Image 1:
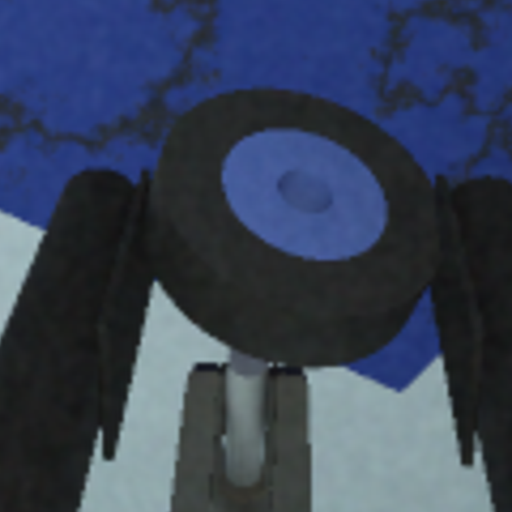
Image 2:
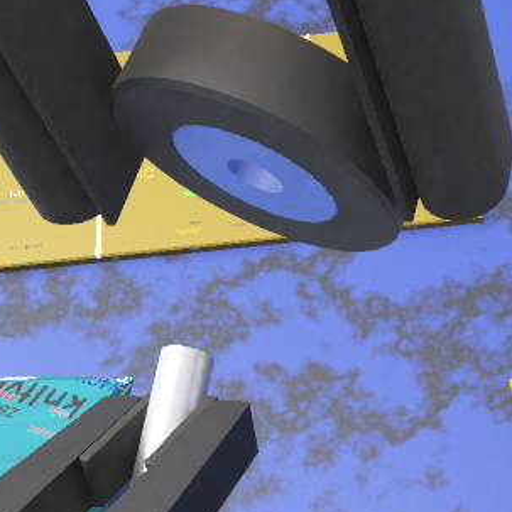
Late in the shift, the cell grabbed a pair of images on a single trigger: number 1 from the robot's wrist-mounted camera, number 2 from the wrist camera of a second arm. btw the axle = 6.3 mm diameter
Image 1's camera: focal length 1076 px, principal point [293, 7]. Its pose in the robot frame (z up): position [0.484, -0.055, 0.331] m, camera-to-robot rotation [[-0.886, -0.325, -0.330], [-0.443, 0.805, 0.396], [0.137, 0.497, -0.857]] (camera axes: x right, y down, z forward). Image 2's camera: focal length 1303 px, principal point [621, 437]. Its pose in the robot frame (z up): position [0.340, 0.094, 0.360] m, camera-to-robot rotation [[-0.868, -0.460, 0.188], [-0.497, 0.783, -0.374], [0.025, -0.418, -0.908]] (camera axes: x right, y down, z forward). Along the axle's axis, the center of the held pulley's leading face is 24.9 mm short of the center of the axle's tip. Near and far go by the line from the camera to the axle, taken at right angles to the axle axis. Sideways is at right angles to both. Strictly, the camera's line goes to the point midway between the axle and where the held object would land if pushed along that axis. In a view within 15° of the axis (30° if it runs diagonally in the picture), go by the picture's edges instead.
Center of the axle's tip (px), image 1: [248, 358]
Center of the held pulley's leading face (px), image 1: [281, 246]
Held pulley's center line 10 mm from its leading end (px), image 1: [303, 196]
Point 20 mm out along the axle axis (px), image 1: [252, 268]
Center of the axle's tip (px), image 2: [188, 356]
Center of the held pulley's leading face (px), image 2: [255, 176]
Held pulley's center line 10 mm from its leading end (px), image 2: [286, 110]
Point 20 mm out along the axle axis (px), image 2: [220, 210]
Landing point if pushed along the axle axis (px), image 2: [216, 356]
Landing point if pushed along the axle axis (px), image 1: [273, 361]
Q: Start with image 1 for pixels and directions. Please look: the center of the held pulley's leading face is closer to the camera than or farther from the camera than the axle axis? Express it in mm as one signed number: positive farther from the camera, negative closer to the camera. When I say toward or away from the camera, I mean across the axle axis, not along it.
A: -0.2
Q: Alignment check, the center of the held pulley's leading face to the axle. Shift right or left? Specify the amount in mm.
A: Left, 3.7 mm
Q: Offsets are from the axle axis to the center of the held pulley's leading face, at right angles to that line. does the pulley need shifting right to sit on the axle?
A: no
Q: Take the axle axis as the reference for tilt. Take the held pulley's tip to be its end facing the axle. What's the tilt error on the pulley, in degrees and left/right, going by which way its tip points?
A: 14° left
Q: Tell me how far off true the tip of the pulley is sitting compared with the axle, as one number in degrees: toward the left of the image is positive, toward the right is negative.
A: 14°
